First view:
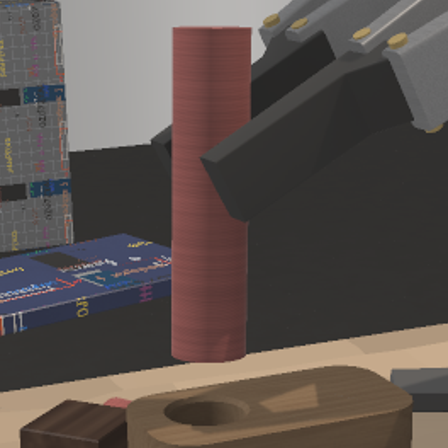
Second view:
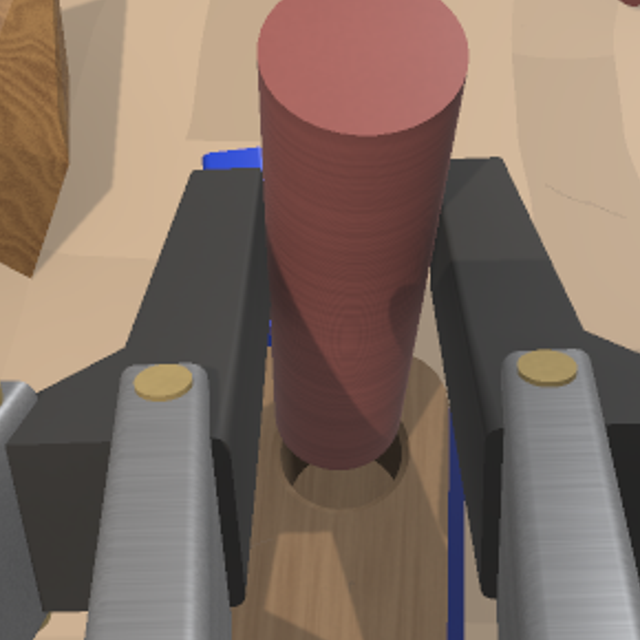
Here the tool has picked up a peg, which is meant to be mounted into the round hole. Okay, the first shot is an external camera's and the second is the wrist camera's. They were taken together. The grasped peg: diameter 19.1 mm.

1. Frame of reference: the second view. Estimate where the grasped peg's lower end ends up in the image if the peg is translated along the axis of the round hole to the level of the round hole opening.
[340, 454]

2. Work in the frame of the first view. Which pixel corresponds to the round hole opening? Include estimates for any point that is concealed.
[206, 410]

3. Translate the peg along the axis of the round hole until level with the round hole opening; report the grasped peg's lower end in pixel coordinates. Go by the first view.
[210, 409]

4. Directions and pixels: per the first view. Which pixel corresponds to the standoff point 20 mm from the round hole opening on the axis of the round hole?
[204, 336]

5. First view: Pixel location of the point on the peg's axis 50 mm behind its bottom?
[210, 156]

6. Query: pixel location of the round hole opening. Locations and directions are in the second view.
[340, 449]

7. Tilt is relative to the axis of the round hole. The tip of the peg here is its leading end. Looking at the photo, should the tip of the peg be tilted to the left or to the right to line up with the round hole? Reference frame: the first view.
To the right.

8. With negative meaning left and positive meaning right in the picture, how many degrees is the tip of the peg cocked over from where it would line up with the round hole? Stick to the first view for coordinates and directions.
-2°

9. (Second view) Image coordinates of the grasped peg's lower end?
[337, 410]

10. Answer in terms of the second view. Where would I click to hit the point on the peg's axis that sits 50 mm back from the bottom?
[350, 233]

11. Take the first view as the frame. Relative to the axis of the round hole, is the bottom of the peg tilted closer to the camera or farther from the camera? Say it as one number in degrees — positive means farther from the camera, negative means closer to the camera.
-5

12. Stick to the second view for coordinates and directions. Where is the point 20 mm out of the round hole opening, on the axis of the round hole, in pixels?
[336, 390]

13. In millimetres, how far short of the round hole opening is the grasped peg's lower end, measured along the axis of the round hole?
15.2 mm

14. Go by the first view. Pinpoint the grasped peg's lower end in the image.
[208, 353]
